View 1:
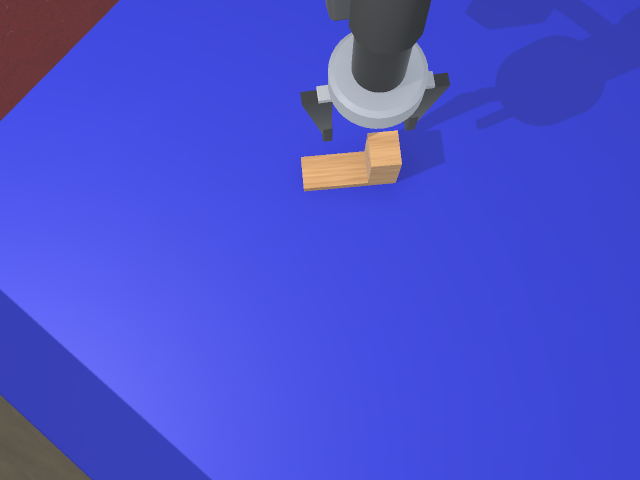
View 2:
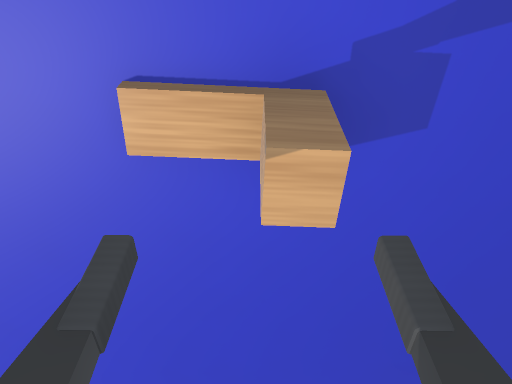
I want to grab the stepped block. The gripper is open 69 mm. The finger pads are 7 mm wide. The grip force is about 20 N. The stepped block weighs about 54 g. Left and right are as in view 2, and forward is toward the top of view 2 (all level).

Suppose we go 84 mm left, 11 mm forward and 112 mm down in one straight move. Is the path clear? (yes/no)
no
